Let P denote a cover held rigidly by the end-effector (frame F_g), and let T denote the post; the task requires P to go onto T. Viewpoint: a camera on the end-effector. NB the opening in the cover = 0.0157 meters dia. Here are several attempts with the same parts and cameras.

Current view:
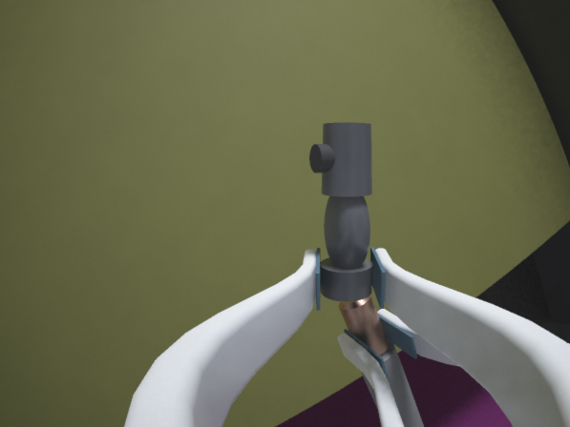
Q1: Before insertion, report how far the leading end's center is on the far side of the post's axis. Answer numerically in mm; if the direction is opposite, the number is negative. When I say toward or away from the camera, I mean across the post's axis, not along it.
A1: -15
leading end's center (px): (346, 291)
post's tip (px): (352, 296)

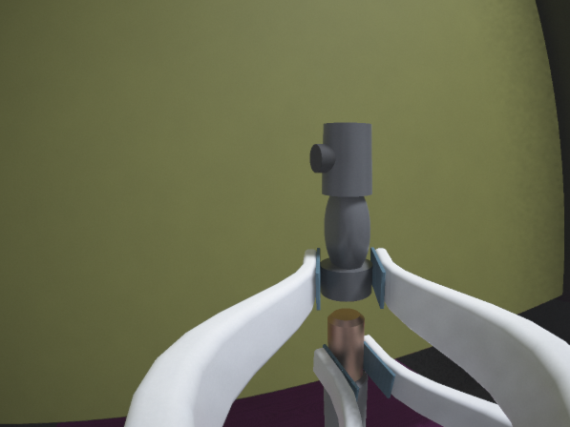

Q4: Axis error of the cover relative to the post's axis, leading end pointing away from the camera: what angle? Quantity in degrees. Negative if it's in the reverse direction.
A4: 0

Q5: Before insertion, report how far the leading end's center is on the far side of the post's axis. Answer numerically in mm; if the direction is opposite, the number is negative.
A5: 0
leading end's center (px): (346, 291)
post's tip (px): (346, 314)

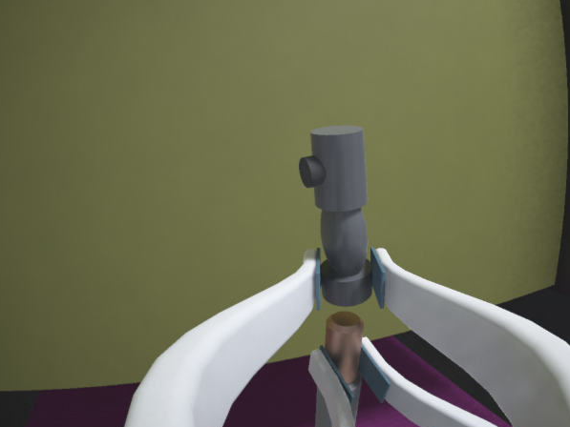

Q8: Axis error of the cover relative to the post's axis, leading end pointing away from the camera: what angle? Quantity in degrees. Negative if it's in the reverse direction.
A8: 7

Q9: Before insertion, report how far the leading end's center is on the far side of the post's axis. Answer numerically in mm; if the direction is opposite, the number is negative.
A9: 6
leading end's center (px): (347, 291)
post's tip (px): (345, 318)
